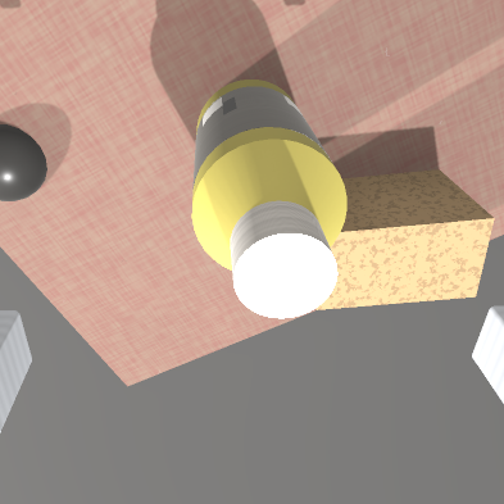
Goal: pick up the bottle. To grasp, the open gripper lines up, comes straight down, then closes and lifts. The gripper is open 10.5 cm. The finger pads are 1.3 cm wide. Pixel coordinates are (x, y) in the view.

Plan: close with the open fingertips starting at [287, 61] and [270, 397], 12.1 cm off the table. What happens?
It's held firmly, and lifts cleanly.
